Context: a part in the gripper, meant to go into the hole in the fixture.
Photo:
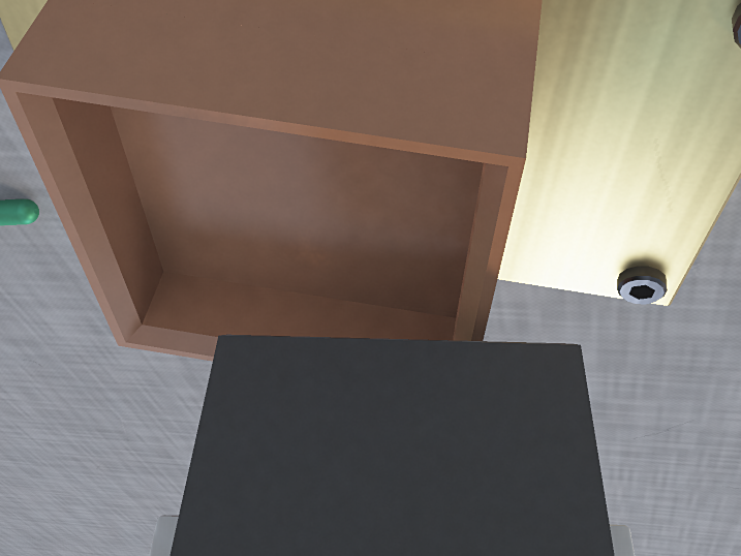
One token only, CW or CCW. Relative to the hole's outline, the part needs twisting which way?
CW
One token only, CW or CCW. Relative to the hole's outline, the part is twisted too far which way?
CCW
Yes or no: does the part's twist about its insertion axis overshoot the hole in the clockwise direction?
No
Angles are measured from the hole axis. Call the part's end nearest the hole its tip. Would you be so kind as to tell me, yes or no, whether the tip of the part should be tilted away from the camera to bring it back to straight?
No
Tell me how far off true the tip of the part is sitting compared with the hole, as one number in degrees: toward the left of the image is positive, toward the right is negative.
7°
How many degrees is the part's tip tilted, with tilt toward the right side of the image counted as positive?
-7°
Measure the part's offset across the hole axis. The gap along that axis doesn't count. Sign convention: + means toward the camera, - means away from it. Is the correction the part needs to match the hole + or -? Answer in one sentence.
The correction is +.
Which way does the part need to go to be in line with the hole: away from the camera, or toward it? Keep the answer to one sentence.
It needs to go toward the camera.
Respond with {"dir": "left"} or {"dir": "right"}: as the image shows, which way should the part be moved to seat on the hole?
{"dir": "left"}
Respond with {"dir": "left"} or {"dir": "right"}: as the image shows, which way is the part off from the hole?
{"dir": "right"}
